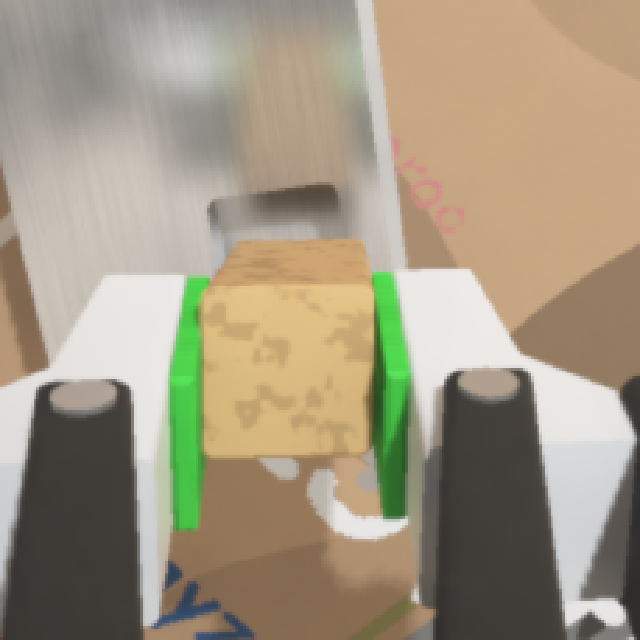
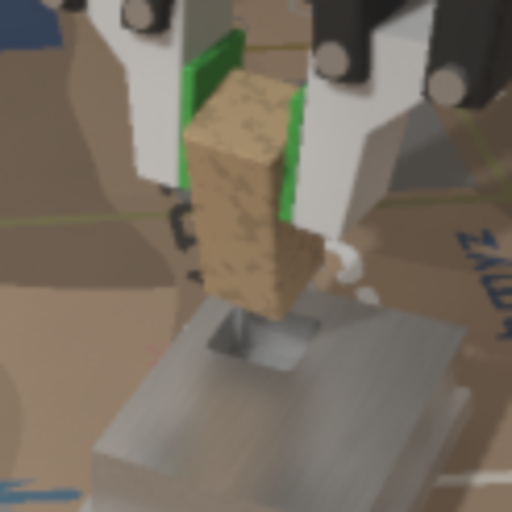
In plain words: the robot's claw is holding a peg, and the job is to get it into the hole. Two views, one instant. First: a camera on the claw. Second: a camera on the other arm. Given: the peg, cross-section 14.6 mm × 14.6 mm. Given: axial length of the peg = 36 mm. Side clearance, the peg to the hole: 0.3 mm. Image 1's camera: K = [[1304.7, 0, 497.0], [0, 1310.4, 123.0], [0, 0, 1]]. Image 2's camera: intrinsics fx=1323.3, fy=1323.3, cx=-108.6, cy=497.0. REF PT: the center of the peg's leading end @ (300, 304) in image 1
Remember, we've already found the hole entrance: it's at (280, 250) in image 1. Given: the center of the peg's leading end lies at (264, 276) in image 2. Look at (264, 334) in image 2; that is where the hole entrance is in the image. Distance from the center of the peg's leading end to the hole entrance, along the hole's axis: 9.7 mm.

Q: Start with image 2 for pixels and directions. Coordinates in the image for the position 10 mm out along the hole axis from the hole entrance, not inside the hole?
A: (268, 285)
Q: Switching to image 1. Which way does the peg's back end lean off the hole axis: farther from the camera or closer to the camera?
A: Closer
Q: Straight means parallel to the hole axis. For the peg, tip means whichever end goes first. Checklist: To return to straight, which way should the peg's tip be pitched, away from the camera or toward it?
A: The tip should be pitched 18° toward the camera.
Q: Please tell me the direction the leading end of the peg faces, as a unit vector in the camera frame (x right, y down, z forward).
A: [-0.12, -0.02, 0.99]
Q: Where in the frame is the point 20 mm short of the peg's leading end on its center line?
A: (294, 336)
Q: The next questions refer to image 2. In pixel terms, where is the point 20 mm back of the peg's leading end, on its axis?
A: (257, 192)
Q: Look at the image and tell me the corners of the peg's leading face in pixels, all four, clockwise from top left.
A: (248, 230), (327, 259), (280, 323), (201, 292)
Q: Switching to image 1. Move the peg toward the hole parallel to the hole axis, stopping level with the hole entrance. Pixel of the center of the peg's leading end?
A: (299, 267)
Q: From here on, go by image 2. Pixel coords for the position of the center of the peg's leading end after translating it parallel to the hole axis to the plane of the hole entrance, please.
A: (259, 323)
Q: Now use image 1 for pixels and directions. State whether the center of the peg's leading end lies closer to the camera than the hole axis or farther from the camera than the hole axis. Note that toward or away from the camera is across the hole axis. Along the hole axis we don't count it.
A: Farther
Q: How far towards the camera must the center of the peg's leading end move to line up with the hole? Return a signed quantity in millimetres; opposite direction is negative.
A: 2.3
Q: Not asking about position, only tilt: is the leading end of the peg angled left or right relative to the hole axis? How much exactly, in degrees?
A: 2 degrees right
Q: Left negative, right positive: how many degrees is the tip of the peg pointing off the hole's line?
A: 2°
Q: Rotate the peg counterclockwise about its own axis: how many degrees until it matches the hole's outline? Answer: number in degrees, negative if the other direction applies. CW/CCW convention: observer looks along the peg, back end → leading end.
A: 8
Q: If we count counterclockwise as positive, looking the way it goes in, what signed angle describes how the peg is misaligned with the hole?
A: -8°
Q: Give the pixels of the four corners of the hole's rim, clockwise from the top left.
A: (204, 200), (336, 181), (353, 298), (226, 317)
